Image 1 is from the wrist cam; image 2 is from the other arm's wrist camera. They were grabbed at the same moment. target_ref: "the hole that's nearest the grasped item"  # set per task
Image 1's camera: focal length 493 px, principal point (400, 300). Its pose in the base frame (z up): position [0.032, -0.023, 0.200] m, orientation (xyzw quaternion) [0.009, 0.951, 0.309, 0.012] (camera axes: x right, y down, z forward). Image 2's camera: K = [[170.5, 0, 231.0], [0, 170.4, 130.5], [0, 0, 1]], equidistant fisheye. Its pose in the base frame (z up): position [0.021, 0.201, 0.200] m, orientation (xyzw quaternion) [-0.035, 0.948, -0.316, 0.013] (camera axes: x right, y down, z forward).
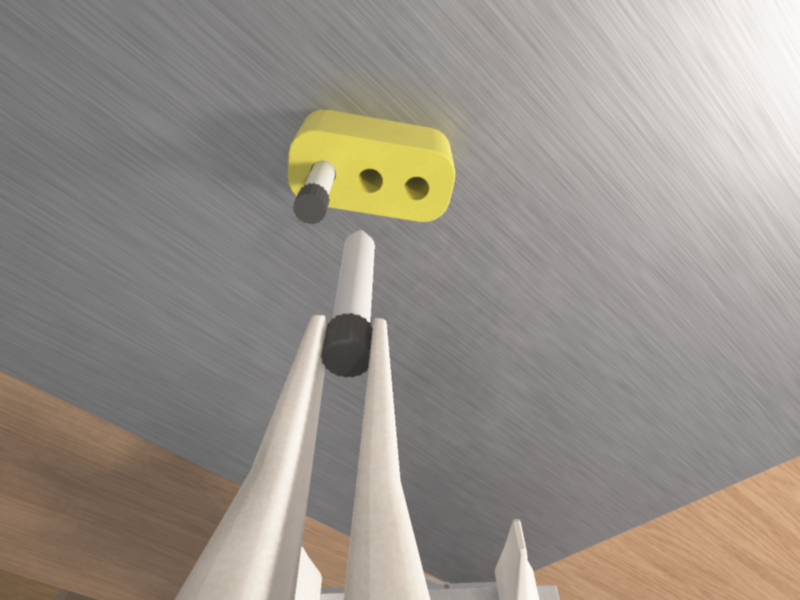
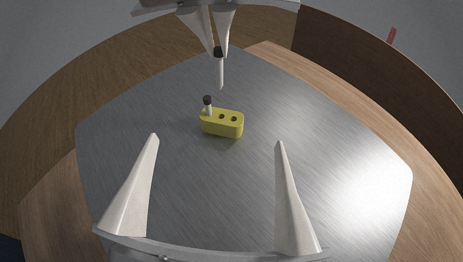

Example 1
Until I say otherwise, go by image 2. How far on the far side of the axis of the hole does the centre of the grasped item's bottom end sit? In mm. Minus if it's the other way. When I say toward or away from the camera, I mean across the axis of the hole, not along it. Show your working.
Image 2: tip at (219, 89), hole at (221, 116)
Image 1: tip at (360, 233), hole at (370, 180)
Let g be the gap along the axis, d the offset away from image 2's camera, and s the offset to the right in image 2
s ≈ 0.6 mm
In image 2 it looks 31.5 mm out along the axis: 0.67 g + 0.74 d = 31.5
In image 1 it looks 15.3 mm out along the axis: 0.39 g - 0.86 d - 0.34 s = 15.3
Solving: g = 44.6 mm, d = 2.2 mm
So: 2.2
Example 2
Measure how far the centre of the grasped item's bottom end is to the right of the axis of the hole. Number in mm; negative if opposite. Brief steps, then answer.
Tip at (219, 89), hole at (221, 116)
Gap along the axis ≈ 44.8 mm
Pushed straight in, it lands at (221, 115)
Its miss has a component of 0.4 px right
Scale that way ≈ 0.73 px/mm
Offset = 0.4 / 0.73 = 0.5 mm
So: 0.5
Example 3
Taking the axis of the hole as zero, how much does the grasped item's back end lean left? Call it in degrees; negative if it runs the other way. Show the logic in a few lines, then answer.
Tip at (219, 89)
50 mm back along its center line: (219, 51)
If it were straight, that would be at (217, 51)
The difference has a component of 1.5 px right
At about 1.0 px/mm, that's 1.5 / 1.0 = 1.5 mm
Its back end leans asin(1.5 / 50) = 2° that way, so its tip points left
So: -2
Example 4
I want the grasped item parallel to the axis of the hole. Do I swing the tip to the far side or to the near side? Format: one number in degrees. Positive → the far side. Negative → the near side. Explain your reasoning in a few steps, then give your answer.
If it were straight, the grasped item would be seen about 51° from end-on
It's seen about 51° from end-on
Its back end leans 51 - 51 = 0°
So: 0
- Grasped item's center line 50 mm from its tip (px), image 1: (348, 344)
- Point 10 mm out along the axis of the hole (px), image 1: (368, 191)
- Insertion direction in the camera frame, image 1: [0.02, -0.59, 0.81]
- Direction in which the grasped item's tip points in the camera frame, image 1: [-0.01, -0.58, 0.81]
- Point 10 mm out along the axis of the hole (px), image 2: (220, 111)
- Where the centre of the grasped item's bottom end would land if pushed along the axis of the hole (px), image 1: (370, 175)
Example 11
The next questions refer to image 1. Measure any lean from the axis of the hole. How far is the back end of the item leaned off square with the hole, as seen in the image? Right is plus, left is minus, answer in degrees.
2°
